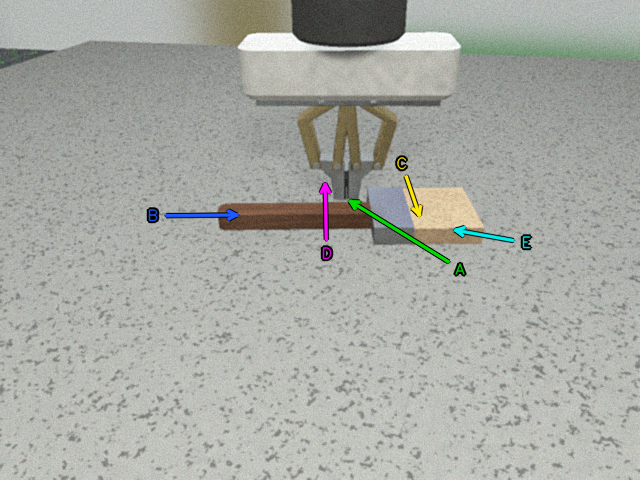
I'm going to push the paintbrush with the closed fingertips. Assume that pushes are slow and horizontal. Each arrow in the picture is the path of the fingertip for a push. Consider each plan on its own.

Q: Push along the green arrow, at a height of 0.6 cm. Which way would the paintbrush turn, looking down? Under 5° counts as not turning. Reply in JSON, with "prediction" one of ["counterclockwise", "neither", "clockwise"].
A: {"prediction": "neither"}

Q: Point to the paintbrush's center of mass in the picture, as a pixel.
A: (377, 214)

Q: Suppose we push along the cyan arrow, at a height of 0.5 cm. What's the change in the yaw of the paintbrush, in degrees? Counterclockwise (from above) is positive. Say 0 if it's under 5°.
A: 0

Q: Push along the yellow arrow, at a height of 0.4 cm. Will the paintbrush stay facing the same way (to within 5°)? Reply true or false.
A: false

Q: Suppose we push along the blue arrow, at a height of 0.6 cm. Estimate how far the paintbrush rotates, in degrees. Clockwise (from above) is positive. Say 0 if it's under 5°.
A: 0
